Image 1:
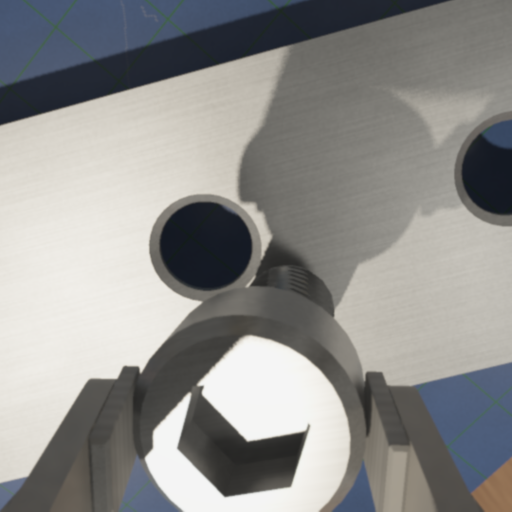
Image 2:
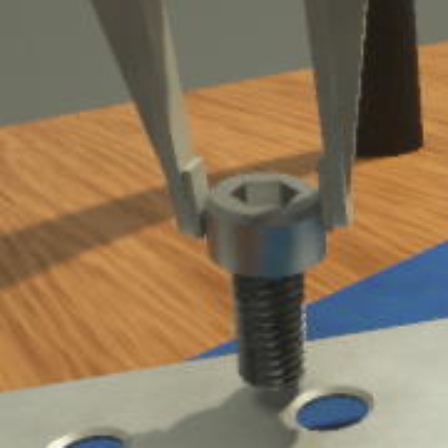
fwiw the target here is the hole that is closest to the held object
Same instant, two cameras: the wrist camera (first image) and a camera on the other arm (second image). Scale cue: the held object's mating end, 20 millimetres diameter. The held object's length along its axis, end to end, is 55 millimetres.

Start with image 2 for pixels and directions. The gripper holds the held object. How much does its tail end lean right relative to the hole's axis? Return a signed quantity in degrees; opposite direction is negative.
7
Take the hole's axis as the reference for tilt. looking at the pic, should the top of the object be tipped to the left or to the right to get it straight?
left
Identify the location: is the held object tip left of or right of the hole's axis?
left
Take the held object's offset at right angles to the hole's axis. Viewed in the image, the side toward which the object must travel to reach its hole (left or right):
Right
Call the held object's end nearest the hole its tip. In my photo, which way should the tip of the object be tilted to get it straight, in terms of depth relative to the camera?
Toward the camera
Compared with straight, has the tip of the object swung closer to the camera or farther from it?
farther
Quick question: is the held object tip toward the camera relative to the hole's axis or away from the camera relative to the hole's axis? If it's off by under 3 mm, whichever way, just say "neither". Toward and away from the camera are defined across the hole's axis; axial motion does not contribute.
away
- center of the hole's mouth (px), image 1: (205, 249)
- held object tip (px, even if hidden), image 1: (288, 308)
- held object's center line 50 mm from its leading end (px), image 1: (249, 418)
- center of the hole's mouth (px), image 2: (331, 407)
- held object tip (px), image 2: (272, 372)
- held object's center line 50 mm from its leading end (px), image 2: (266, 212)
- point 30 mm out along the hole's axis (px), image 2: (317, 310)
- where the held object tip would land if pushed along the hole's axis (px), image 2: (275, 389)
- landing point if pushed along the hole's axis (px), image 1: (288, 298)
